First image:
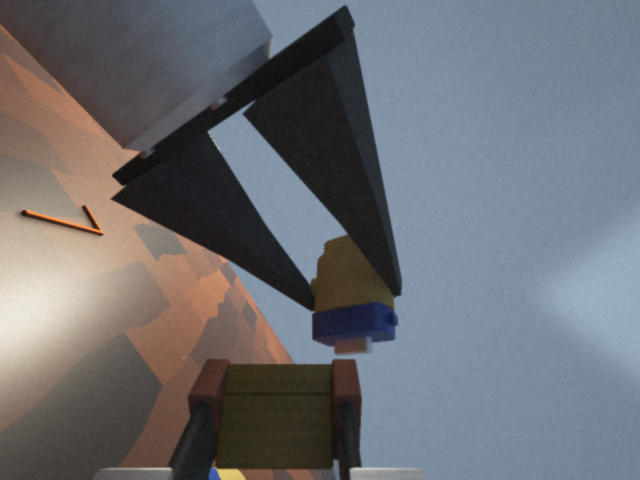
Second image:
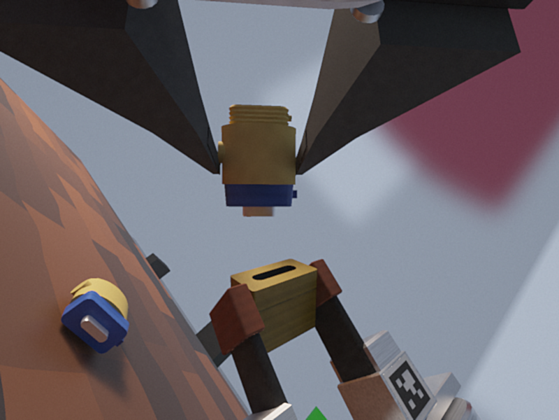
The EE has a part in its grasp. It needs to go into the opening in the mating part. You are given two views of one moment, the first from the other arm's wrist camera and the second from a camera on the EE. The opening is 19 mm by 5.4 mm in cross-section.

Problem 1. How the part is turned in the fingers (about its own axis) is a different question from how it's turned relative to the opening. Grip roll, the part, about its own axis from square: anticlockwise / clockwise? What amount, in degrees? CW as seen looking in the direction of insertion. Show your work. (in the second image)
Across its tip, its midline runs from (243, 216) to (274, 216)
Square in the fingers, that would run from (243, 216) to (274, 216)
So it's rolled about 0°
Final answer: 0°

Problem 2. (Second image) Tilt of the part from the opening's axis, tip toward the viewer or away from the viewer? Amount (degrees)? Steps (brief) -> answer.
If it were straight, the part would be seen about 80° from end-on
It's seen about 84° from end-on
Its rear end leans 84 - 80 = 4° away from the viewer, so its tip points toward the viewer
Final answer: Toward, 4°

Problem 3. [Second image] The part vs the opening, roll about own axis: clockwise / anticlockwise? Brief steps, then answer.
Across its tip, its midline runs from (243, 216) to (274, 216)
Matched to the opening, that would run from (245, 217) to (271, 215)
So it's rolled about 34° clockwise
Final answer: Clockwise

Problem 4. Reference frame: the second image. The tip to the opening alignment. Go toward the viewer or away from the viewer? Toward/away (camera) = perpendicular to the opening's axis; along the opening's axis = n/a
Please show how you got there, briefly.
The second image: tip at (259, 216), opening at (275, 272)
The first image: tip at (352, 353), opening at (282, 367)
Let g be the gap along the axis, d the offset away from the second image's camera, and s the offset to the right in the second image
s ≈ -7.1 mm
In the second image it looks 30.6 mm out along the axis: 0.92 g + 0.38 d + 0.02 s = 30.6
In the first image it looks 30.8 mm across the axis (right is positive): 0.67 d + 0.74 s = 30.8
Solving: g = 11.2 mm, d = 53.8 mm
Final answer: Toward

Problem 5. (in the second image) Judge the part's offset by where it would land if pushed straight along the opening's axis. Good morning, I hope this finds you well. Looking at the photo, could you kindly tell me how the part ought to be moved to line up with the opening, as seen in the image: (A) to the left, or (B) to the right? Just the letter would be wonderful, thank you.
B
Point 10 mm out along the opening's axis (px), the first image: (284, 332)
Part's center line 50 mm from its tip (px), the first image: (352, 253)
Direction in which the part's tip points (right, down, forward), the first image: [-0.04, 0.86, -0.51]
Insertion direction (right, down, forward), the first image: [0.00, 0.89, -0.46]
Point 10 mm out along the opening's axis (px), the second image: (275, 245)
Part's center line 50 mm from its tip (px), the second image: (259, 125)
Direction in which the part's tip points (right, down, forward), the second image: [-0.01, 1.00, 0.08]
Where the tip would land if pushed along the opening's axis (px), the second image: (259, 235)
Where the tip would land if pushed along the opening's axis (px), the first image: (354, 380)

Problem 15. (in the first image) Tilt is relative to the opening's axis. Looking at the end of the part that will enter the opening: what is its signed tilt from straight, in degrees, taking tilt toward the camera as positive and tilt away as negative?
3°

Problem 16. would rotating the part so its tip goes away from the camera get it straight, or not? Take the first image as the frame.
yes
